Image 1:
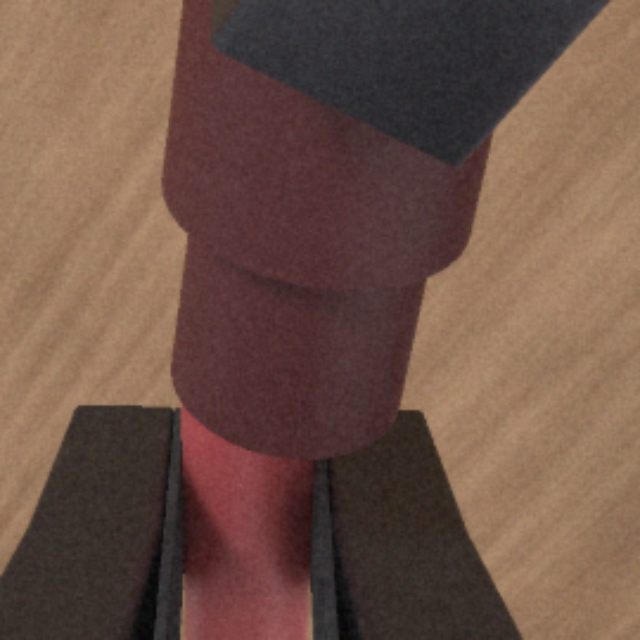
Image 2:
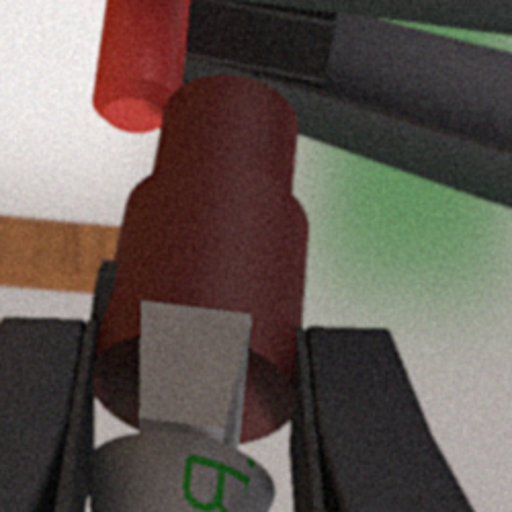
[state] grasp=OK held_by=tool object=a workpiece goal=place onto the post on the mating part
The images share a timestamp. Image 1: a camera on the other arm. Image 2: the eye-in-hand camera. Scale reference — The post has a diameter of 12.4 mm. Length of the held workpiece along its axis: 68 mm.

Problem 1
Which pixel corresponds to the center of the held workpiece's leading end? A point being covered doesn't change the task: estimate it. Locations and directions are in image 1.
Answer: [285, 381]
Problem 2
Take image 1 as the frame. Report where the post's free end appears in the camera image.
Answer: [250, 292]
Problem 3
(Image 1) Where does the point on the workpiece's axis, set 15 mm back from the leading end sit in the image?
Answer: [312, 221]
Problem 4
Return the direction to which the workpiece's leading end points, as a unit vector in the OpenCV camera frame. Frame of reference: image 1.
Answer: [-0.12, 0.90, 0.41]
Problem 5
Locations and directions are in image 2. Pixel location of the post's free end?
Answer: [134, 116]
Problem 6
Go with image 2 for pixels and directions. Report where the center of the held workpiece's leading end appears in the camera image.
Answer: [230, 121]
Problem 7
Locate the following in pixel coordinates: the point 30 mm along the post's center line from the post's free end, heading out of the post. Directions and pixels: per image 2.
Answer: [111, 317]
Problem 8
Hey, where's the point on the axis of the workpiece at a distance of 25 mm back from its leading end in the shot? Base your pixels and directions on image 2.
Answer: [208, 274]
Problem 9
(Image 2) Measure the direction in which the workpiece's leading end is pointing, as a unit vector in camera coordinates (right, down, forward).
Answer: [0.12, -0.66, 0.74]
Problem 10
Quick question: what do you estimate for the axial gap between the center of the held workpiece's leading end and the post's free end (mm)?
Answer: 1.8 mm
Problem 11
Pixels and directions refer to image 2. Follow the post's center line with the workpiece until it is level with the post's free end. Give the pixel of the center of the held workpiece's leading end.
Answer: [231, 110]
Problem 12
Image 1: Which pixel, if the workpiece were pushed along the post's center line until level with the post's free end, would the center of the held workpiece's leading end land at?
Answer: [285, 399]
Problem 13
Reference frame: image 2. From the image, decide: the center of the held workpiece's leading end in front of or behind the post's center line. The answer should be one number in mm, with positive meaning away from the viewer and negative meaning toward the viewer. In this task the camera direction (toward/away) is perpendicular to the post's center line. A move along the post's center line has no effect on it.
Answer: -3.3
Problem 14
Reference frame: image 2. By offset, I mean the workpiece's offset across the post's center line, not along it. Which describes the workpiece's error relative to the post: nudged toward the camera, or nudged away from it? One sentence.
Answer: It's nudged toward the camera.
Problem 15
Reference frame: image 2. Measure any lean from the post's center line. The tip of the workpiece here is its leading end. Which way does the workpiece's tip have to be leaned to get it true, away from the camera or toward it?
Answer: Toward
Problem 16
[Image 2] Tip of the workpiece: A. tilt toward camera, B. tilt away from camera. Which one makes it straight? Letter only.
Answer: A
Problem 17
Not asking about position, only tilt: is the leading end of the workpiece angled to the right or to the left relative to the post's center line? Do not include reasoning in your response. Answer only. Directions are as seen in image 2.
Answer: right
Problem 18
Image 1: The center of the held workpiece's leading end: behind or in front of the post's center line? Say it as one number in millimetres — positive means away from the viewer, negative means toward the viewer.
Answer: -13.2
